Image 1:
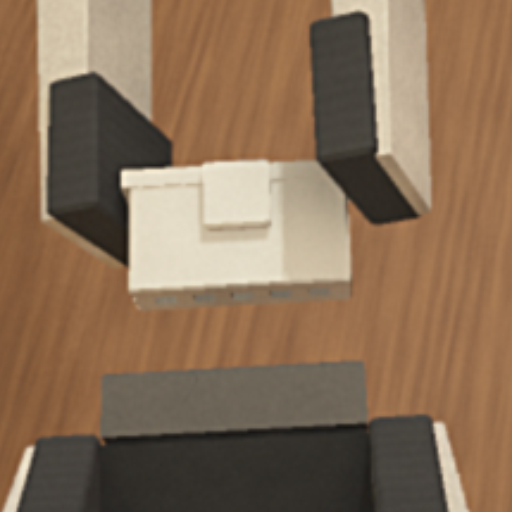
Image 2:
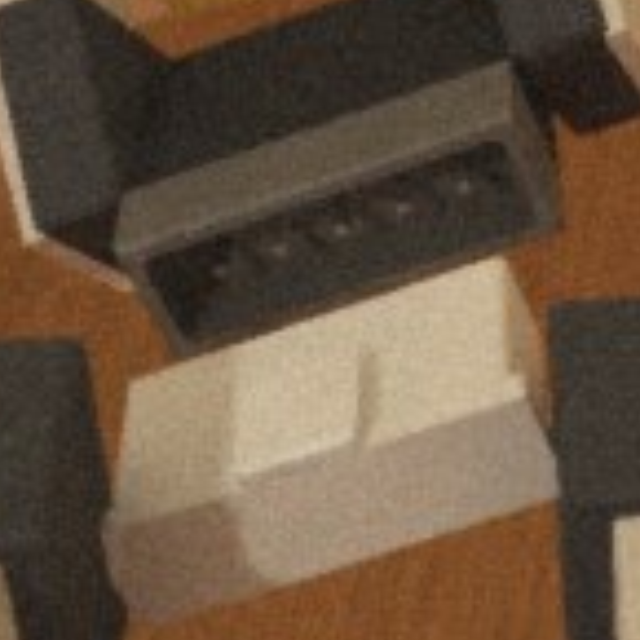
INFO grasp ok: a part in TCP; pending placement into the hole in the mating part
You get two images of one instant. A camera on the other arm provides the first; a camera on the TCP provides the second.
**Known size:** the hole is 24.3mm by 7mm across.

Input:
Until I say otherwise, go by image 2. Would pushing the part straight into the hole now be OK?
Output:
No. Move the part 1.7 mm to the near side. Then push it straight in.
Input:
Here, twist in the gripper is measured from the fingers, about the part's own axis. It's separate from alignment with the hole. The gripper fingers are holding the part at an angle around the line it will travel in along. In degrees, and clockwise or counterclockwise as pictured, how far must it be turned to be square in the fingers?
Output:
18 degrees, clockwise
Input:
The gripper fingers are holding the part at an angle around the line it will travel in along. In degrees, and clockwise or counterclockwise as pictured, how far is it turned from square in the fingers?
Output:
18 degrees, counterclockwise
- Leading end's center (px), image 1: (242, 296)
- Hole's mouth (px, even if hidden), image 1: (236, 378)
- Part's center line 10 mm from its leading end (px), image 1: (240, 211)
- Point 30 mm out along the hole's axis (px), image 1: (229, 123)
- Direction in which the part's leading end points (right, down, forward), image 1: [0.05, 0.94, -0.32]
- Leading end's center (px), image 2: (334, 358)
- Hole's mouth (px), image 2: (340, 242)
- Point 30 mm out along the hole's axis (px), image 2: (328, 570)
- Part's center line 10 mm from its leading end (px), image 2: (330, 467)
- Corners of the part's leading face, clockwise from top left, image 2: (126, 379), (502, 251), (542, 337), (174, 460)
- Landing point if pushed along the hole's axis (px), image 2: (338, 264)
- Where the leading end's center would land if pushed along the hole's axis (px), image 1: (245, 381)
